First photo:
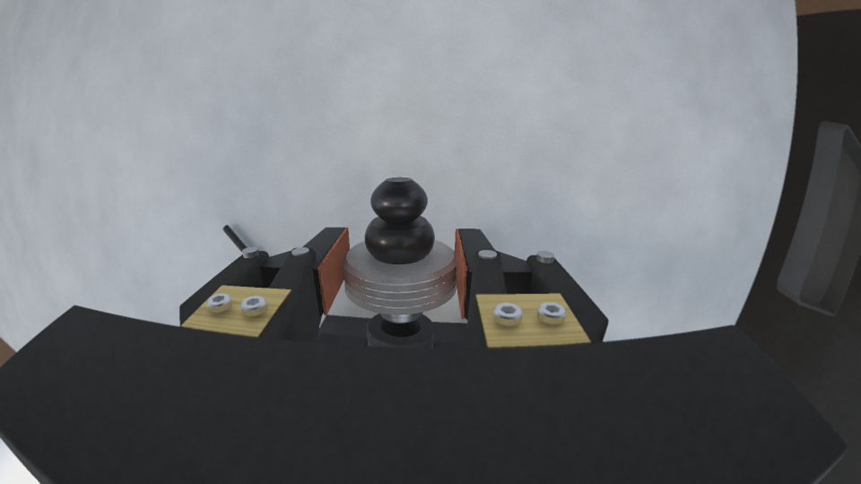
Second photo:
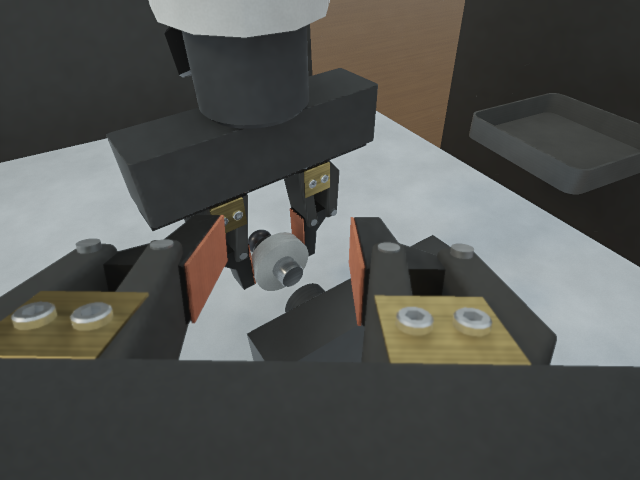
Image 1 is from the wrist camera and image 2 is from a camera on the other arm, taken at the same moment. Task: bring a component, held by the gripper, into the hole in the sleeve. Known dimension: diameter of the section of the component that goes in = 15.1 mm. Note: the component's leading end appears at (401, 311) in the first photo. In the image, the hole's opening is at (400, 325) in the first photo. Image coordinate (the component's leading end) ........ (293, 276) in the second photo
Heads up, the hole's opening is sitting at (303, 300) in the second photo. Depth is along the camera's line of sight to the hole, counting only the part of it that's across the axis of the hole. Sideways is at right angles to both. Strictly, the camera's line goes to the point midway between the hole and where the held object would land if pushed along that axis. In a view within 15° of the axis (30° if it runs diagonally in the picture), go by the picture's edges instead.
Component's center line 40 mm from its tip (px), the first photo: (399, 195)
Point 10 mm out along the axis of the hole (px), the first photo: (401, 302)
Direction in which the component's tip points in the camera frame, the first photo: [-0.01, 0.93, 0.37]
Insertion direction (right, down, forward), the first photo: [-0.05, 0.94, 0.34]
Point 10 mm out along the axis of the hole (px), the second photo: (294, 290)
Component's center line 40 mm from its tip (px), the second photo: (258, 240)
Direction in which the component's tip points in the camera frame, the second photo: [0.59, 0.53, -0.60]
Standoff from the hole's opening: 12.0 mm
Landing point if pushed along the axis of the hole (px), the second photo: (304, 289)
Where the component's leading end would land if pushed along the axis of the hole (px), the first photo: (401, 339)
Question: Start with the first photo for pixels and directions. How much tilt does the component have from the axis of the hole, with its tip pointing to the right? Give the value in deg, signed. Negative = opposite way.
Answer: 2.4
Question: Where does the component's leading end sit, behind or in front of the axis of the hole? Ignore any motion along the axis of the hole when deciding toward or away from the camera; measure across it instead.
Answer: In front
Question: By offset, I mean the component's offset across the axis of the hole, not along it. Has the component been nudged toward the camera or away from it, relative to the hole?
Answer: Toward it
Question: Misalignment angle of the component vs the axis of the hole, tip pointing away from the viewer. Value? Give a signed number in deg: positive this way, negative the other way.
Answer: 2.0
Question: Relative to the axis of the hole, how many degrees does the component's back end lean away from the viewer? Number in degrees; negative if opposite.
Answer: -2.0
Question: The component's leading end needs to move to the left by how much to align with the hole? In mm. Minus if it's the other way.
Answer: 0.2
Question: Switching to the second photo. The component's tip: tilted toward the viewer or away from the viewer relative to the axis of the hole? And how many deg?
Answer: Away, 2.9°
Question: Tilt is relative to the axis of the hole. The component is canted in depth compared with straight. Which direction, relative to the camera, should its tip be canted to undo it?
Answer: Toward the camera
